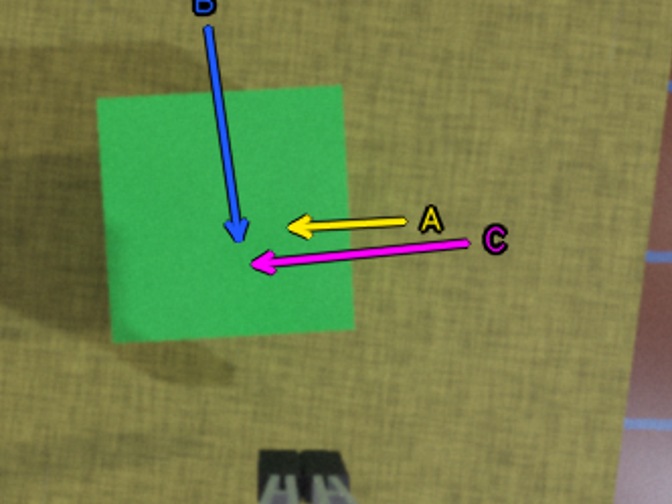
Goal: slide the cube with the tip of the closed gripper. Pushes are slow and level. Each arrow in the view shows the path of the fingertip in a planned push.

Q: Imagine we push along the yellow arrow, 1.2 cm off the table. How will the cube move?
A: It slides along with almost no turn.
